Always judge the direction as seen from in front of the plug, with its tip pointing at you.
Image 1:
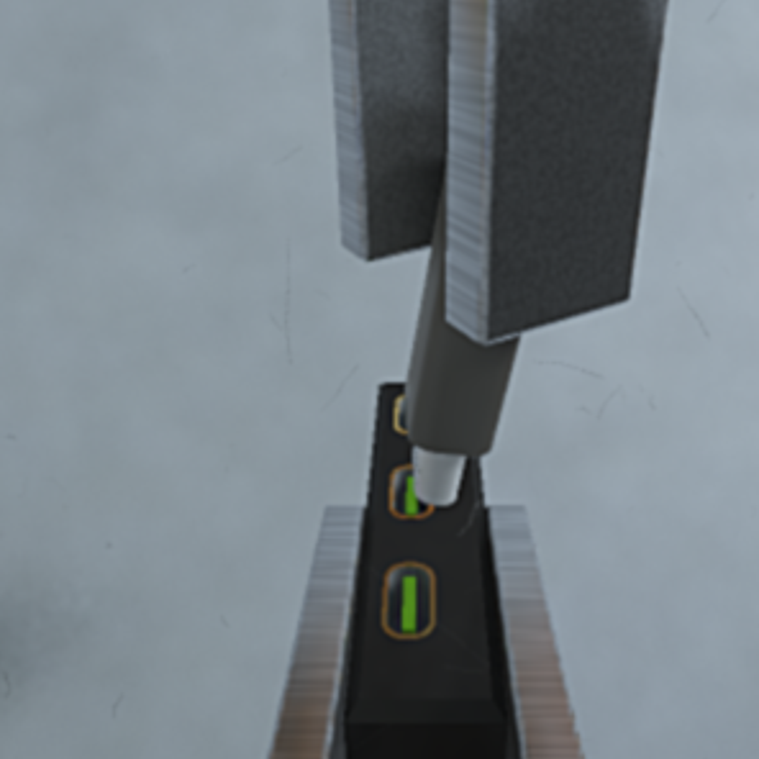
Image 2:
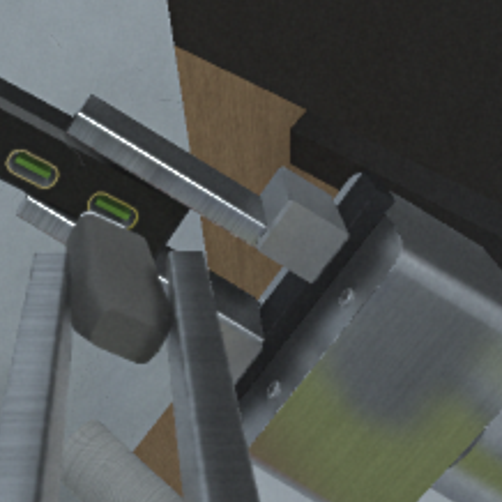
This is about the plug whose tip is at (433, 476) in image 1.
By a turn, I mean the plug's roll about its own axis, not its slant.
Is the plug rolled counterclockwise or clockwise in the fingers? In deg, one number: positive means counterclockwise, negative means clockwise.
27.8
